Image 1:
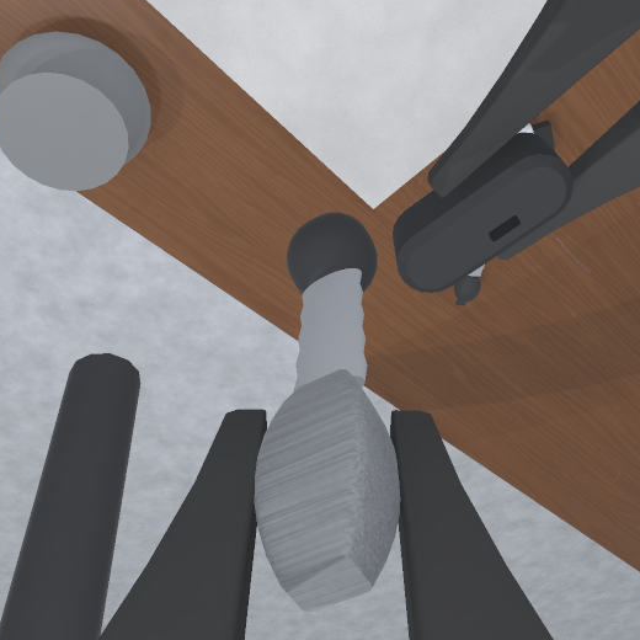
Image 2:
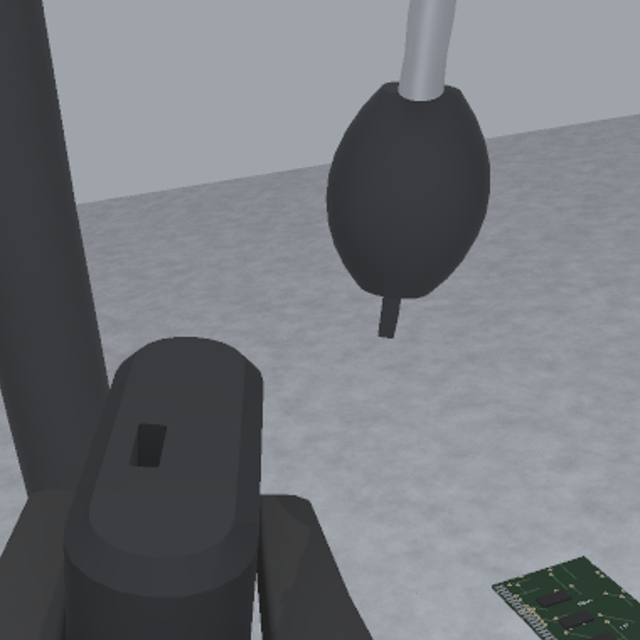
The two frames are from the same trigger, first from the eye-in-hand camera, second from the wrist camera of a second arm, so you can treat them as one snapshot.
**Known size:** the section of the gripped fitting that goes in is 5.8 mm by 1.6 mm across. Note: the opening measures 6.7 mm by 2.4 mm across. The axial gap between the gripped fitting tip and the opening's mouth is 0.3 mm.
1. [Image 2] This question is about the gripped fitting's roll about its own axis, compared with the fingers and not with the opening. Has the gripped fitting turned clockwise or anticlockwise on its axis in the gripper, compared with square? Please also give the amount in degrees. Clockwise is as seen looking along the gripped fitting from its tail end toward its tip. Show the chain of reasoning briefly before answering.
Across its tip, its midline runs from (380, 325) to (396, 328)
Square in the fingers, that would run from (381, 324) to (394, 329)
So it's rolled about 29° anticlockwise
Answer: anticlockwise, 29 degrees

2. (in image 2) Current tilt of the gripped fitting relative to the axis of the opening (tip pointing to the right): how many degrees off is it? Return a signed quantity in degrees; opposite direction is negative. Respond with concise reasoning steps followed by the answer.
Tip at (388, 327)
30 mm back along its center line: (429, 25)
If it were straight, that would be at (429, 25)
The difference has a component of 0.0 px to the right
At about 11.3 px/mm, that's 0.0 / 11.3 = 0.0 mm
Its tail end leans asin(0.0 / 30) = 0° that way
Answer: 0

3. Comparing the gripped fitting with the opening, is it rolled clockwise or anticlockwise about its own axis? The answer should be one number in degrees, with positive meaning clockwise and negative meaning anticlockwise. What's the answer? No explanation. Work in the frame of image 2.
+11

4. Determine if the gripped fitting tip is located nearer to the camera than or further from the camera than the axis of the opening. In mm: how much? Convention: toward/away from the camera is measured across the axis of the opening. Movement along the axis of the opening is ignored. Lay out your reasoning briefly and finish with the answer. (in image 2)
Image 2: tip at (388, 327), opening at (148, 444)
Image 1: tip at (332, 226), opening at (504, 228)
Let g be the gap along the axis, d the offset away from image 2's camera, and s the offset to the right in image 2
s ≈ 20.8 mm
In image 2 it looks 12.6 mm out along the axis: 0.85 g + 0.52 d - 0.08 s = 12.6
In image 1 it looks -29.2 mm across the axis (right is positive): -0.99 d - 0.12 s = -29.2
Solving: g = 0.3 mm, d = 27.0 mm
Answer: further, 27.0 mm
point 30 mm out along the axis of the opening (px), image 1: (541, 304)
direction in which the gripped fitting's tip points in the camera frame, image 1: [-0.01, -0.52, 0.86]
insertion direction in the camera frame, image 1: [-0.01, -0.52, 0.86]
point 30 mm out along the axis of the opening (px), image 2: (155, 70)
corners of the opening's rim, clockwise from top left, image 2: (139, 423), (167, 425), (158, 468), (128, 465)
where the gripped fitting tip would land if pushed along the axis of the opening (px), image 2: (387, 329)
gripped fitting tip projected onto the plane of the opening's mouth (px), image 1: (332, 225)

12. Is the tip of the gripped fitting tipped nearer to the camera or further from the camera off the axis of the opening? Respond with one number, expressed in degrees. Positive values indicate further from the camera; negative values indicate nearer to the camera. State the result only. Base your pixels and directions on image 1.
0

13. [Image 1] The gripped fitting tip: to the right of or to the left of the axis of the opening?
left

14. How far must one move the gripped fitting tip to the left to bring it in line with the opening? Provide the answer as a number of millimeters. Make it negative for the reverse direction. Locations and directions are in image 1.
-32.6
